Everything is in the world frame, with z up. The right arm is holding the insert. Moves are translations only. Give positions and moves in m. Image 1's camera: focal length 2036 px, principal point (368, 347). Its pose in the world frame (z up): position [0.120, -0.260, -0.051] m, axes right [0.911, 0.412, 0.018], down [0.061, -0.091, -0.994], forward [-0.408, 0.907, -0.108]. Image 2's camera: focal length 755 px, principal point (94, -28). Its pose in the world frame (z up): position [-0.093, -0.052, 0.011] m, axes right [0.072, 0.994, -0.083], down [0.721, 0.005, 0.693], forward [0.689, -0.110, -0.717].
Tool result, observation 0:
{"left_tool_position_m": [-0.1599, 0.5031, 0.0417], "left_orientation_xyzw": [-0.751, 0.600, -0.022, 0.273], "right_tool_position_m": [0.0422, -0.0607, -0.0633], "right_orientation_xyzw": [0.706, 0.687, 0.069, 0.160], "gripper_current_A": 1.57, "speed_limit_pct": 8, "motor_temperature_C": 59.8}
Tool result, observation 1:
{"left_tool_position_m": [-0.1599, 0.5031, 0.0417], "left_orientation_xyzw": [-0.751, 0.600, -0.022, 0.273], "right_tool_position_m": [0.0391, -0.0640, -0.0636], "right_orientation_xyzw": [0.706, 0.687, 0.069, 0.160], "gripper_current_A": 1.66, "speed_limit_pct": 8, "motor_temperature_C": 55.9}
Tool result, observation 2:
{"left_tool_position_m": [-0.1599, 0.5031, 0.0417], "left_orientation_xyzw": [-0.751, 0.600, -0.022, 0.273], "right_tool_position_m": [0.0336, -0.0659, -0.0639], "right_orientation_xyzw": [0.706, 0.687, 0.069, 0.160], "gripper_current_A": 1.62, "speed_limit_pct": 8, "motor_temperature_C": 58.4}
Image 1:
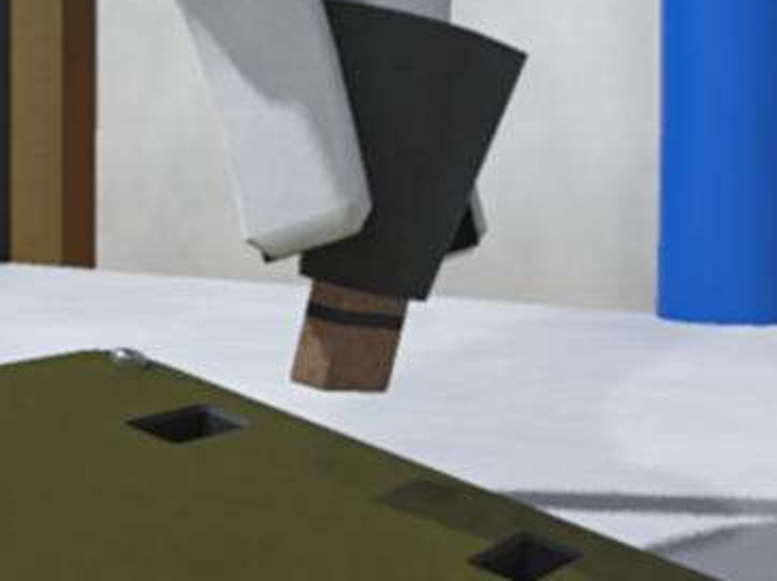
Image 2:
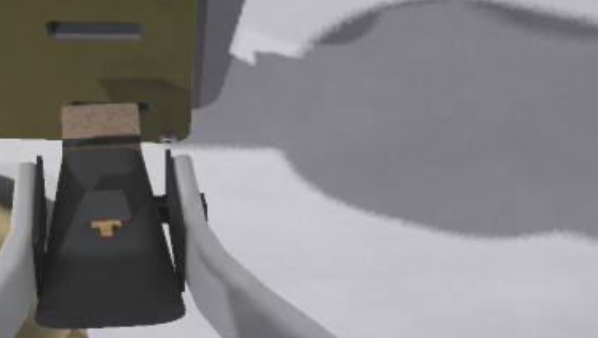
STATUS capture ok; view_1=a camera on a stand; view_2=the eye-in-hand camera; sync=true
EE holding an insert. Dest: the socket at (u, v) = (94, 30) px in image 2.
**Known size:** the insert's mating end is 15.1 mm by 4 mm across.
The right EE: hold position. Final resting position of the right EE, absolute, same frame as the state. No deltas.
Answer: [0.0336, -0.0659, -0.0639]

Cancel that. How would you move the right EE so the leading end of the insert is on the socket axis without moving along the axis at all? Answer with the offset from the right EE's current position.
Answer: [-0.0152, -0.0002, 0.0042]

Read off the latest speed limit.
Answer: 8%
